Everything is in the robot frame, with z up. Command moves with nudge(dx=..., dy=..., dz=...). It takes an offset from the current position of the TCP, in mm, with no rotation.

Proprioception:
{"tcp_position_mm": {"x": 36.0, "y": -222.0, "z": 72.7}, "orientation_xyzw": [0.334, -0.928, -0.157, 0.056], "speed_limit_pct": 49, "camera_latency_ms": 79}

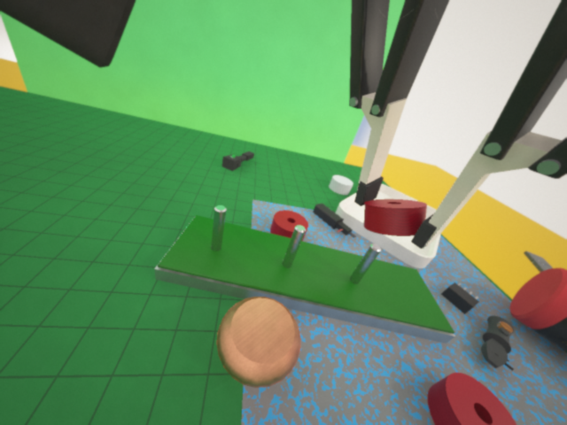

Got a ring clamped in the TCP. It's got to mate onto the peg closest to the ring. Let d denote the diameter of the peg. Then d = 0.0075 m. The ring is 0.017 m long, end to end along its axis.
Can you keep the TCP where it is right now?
nudge(dx=0.0, dy=0.0, dz=0.0)
